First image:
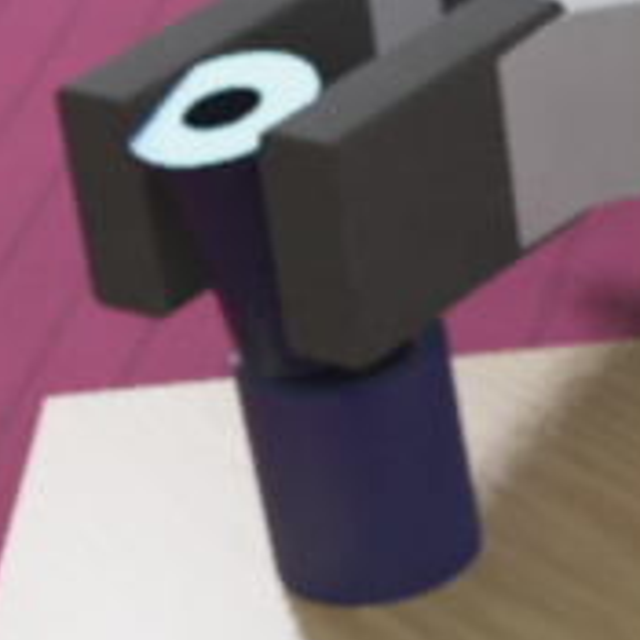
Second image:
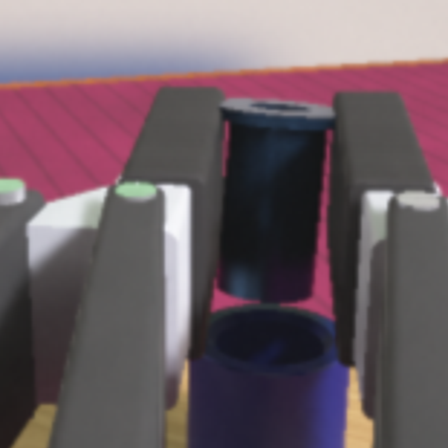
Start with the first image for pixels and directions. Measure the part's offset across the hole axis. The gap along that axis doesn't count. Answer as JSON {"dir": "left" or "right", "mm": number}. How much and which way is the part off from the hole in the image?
{"dir": "left", "mm": 3.8}
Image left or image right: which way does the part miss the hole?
Image left
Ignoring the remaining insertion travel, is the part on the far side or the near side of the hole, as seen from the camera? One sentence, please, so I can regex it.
It is on the near side.
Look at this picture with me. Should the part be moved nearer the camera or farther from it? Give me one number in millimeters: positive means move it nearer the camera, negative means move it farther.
-5.7 mm
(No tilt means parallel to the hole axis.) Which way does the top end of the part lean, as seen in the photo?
Left
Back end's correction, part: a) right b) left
a
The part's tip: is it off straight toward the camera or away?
Away, by 4.0°.
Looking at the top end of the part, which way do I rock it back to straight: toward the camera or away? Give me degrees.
Away from the camera, 4.0°
